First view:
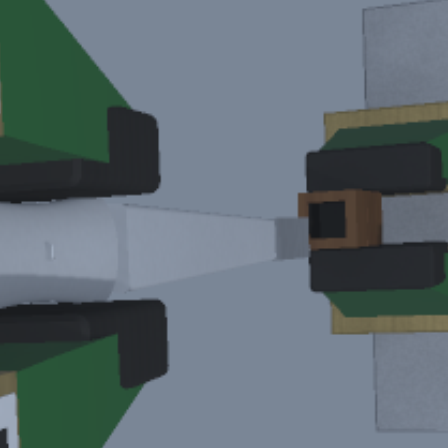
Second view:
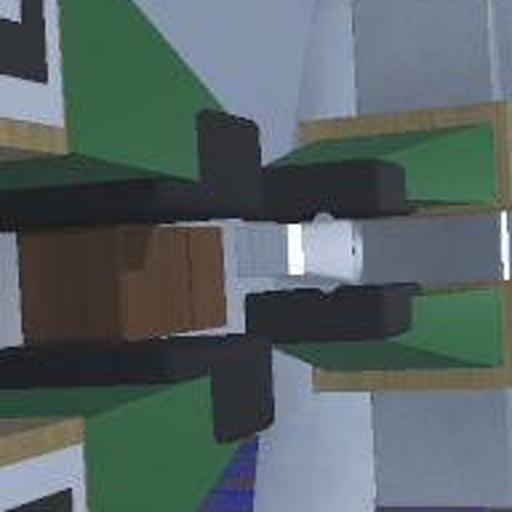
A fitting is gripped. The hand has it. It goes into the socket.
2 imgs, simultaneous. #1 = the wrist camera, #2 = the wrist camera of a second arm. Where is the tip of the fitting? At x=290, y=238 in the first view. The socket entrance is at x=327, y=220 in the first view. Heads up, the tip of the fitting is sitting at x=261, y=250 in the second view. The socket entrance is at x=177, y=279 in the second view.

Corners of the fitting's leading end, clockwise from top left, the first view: x=270, y=219, x=308, y=217, x=310, y=257, x=272, y=259
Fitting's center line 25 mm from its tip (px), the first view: x=213, y=242
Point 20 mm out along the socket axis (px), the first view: x=296, y=220
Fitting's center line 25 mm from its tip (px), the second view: x=295, y=251
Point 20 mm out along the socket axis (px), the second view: x=244, y=275
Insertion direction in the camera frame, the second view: [-0.42, 0.06, -0.91]
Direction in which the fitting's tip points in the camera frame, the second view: [-0.31, 0.06, -0.95]
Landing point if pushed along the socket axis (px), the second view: x=179, y=251
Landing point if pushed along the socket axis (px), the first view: x=329, y=236
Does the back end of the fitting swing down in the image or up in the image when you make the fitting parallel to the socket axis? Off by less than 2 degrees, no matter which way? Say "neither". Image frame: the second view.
neither
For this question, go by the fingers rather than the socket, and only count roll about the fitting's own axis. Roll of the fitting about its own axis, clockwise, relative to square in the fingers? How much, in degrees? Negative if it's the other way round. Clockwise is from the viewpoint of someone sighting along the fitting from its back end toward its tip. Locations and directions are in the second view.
0
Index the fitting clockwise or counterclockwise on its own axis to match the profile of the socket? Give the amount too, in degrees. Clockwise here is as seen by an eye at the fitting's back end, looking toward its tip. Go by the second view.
0 degrees
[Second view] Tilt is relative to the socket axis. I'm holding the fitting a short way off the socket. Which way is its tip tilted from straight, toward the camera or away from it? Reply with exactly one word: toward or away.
toward
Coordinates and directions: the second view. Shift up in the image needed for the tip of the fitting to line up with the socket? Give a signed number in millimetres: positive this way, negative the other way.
-2
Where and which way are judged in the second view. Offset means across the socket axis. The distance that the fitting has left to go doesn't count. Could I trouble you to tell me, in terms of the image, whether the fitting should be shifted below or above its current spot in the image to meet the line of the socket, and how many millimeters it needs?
Below, 2 mm
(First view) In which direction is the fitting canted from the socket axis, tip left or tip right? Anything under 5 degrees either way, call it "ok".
Right
